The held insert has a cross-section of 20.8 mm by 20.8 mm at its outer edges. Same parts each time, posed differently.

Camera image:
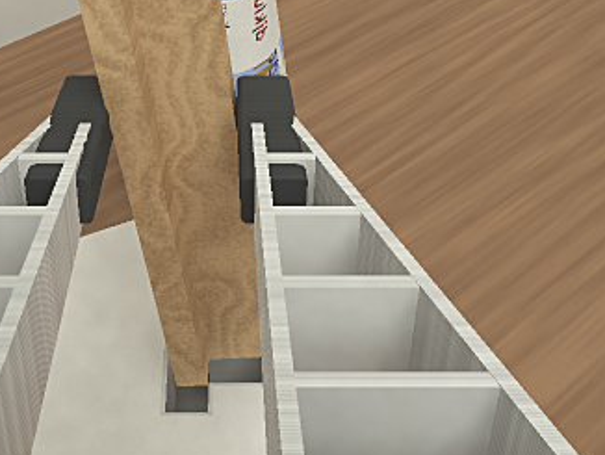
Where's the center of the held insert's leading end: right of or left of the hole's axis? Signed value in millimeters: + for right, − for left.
2
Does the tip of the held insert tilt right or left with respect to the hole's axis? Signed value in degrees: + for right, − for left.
8
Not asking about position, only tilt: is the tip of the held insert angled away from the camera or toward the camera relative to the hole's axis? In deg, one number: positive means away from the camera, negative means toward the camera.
-12
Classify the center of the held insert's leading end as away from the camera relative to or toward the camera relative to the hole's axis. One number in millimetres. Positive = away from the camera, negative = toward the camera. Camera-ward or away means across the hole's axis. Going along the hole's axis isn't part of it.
0

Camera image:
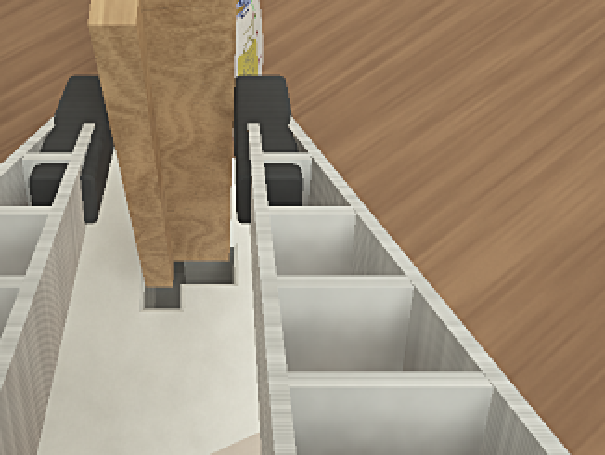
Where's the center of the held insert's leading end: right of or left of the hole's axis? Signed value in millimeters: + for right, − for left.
0
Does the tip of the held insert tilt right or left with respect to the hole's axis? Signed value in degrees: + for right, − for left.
0
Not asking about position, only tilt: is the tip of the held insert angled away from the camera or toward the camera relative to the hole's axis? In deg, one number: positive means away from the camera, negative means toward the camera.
0
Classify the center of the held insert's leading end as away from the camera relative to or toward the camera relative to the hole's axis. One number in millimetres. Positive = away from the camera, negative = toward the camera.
0

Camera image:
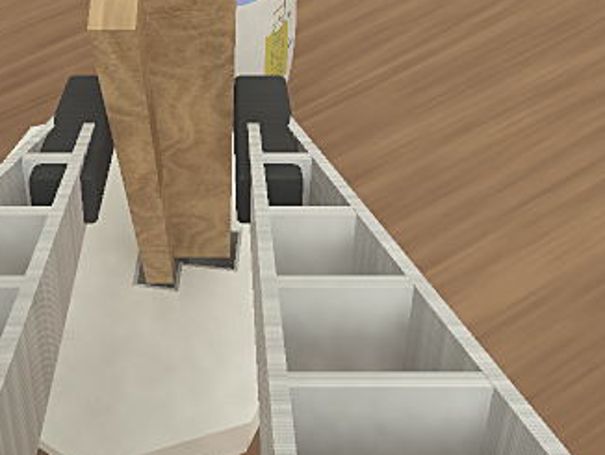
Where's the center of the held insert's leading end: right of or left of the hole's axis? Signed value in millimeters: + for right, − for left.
0
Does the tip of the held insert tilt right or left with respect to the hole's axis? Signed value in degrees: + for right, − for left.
0
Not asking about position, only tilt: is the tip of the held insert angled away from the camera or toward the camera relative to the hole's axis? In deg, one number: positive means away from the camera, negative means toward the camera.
1
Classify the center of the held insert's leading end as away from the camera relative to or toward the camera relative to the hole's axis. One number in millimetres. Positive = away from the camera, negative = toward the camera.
0

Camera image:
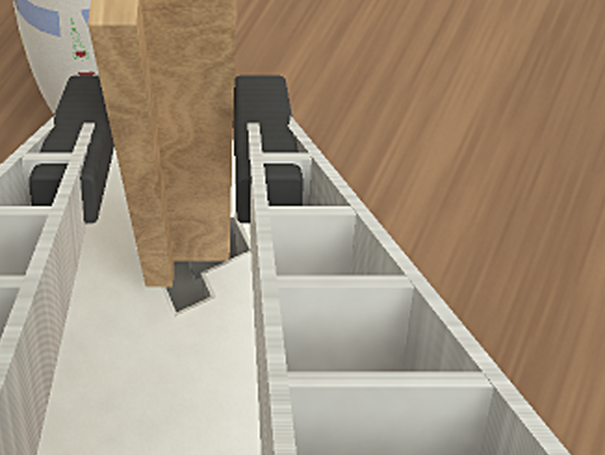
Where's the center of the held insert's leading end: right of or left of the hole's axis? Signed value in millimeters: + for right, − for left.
-3
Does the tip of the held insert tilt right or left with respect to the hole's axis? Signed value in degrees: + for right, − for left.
-3
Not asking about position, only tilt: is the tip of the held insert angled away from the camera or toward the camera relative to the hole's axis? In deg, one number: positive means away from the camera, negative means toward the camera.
-3
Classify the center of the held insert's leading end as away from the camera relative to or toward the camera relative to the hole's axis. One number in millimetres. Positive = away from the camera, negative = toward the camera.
0

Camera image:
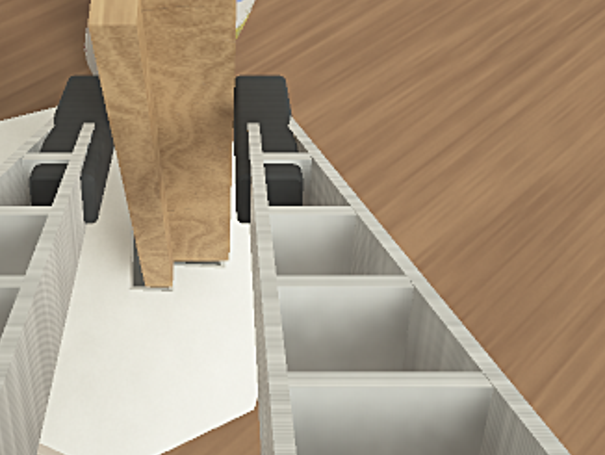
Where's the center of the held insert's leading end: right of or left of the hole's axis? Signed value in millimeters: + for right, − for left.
1
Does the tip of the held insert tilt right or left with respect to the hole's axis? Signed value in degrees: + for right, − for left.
18
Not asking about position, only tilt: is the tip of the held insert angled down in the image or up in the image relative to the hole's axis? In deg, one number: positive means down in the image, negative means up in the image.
8
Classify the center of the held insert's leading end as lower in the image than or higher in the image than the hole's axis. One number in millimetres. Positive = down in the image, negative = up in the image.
3

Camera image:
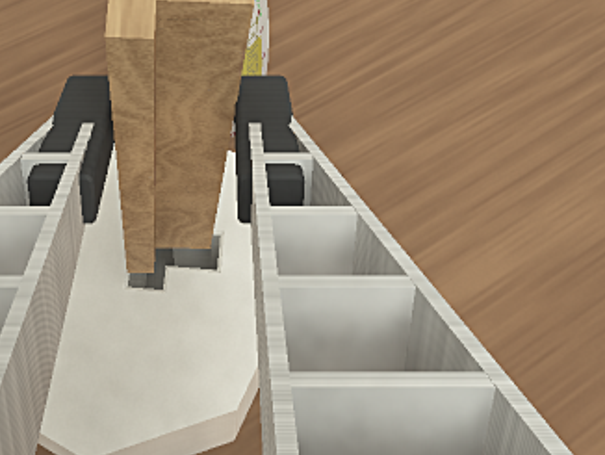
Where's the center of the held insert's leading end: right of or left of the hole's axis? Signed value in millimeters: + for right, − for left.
-1
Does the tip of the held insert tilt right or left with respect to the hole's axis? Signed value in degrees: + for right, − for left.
-4
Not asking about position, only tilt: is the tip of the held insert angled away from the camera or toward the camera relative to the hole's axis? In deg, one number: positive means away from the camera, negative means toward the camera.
4
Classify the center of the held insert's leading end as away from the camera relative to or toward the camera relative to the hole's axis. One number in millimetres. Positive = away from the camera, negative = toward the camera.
-3

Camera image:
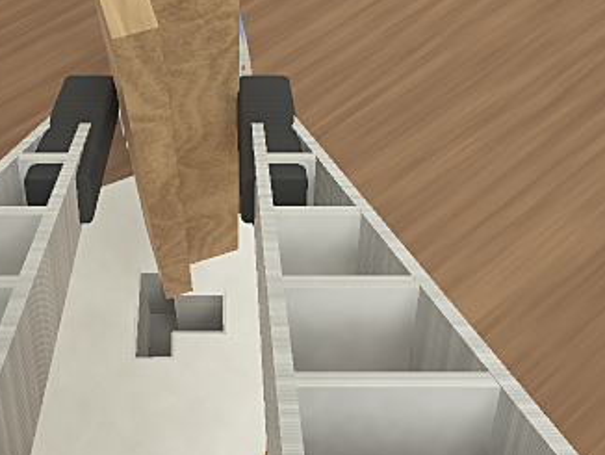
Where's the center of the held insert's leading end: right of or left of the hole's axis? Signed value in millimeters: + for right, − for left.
6
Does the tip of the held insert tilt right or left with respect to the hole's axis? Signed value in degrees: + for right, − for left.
1
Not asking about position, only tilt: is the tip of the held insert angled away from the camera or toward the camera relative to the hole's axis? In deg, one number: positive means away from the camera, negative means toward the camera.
0
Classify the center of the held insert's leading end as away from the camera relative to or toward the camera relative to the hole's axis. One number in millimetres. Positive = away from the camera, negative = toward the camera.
7

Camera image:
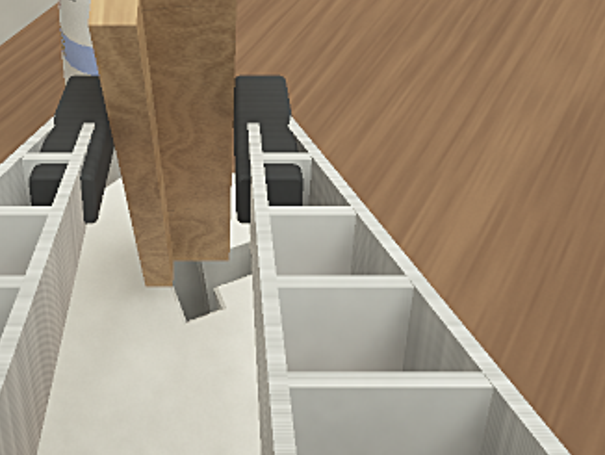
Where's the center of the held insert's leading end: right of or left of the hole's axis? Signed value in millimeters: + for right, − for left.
-6
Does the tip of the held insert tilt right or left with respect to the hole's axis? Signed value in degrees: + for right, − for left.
-3
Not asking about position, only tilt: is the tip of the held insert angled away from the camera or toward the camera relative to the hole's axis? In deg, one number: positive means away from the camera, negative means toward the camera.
16
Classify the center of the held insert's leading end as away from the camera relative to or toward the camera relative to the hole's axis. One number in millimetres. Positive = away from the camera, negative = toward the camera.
-1
